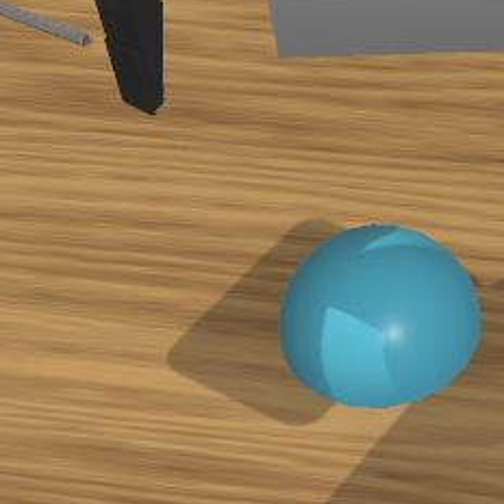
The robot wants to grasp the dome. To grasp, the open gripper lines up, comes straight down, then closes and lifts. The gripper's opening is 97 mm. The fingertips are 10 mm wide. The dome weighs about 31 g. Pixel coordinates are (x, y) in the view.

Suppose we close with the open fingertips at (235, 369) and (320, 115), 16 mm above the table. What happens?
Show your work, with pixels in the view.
Way in: clear.
Between the pads: nothing. They close 3 mm to the side of it.
Answer: The fingers miss it, and close on air.
